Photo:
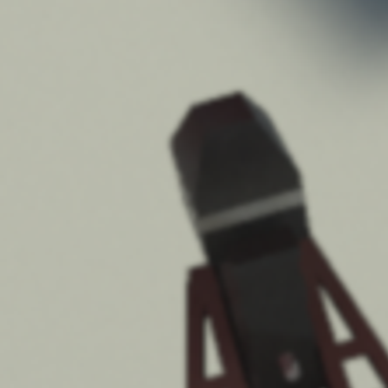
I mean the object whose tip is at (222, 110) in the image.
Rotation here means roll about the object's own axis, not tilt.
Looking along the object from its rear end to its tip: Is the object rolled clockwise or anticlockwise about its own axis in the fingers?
Clockwise
